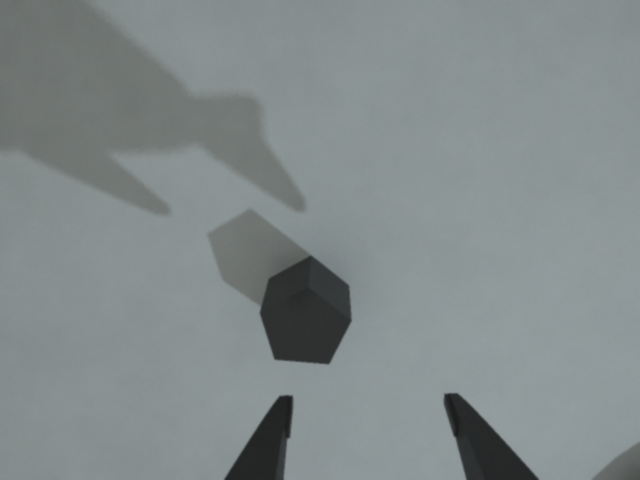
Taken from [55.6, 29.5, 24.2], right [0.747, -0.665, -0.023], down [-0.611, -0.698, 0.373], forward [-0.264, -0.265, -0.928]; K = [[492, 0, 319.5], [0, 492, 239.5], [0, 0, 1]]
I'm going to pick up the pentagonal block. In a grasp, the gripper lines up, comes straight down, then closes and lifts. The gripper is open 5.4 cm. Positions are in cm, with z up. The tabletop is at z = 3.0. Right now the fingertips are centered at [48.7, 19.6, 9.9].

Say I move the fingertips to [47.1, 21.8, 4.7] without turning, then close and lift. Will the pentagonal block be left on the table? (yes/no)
no
